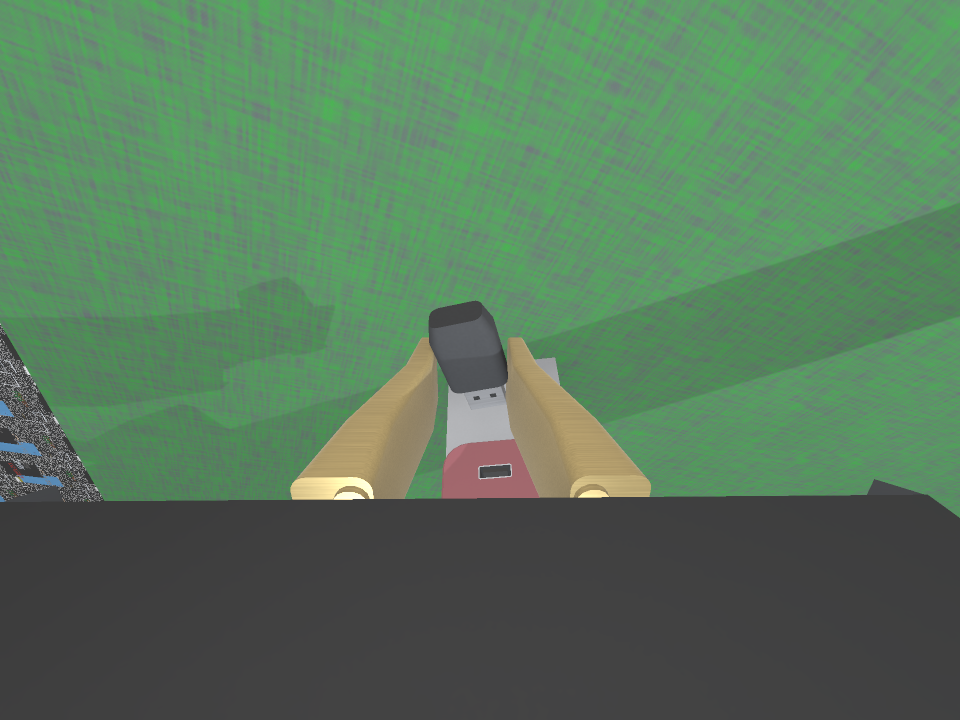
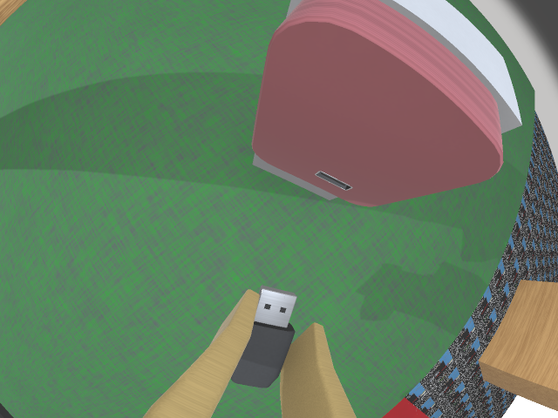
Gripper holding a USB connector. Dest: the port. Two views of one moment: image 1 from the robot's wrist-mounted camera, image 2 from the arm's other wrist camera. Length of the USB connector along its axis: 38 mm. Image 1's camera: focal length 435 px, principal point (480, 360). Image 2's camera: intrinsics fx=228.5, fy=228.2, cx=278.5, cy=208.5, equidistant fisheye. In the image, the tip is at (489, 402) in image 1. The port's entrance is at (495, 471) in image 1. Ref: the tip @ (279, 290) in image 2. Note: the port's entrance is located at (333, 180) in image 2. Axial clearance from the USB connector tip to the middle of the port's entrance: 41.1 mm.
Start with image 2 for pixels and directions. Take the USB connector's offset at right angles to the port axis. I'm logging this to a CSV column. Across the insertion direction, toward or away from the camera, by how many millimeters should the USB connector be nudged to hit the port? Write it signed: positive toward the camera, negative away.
2.5
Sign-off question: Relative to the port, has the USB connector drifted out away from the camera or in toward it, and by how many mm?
Out away from the camera, 2.5 mm
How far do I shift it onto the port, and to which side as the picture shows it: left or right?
3.3 mm to the right
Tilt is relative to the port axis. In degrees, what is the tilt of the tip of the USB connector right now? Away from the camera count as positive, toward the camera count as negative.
-4°
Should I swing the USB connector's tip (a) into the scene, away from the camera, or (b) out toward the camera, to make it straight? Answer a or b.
a
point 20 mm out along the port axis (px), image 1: (489, 445)
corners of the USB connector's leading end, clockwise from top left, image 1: (471, 399), (506, 393), (507, 404), (471, 410)
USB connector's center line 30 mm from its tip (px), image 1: (463, 336)
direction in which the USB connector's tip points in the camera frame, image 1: [0.25, 0.67, 0.70]
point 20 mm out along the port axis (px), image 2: (313, 235)
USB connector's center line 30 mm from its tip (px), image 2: (255, 363)
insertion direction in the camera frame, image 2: [0.39, -0.91, 0.16]
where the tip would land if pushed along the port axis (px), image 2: (324, 180)
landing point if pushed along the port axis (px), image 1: (500, 463)
